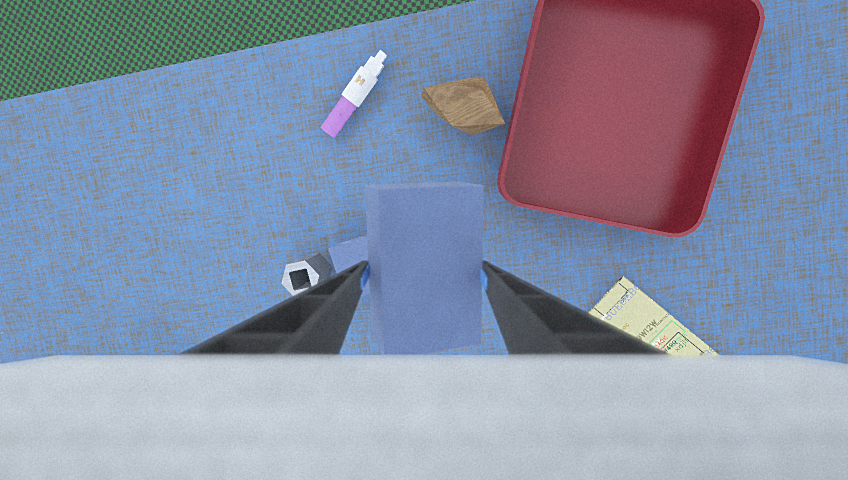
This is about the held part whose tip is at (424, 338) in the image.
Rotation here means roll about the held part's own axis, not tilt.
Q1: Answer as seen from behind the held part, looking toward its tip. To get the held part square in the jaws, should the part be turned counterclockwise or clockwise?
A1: clockwise
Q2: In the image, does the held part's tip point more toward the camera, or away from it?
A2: away
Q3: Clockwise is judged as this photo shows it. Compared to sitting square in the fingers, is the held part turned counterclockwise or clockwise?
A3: counterclockwise
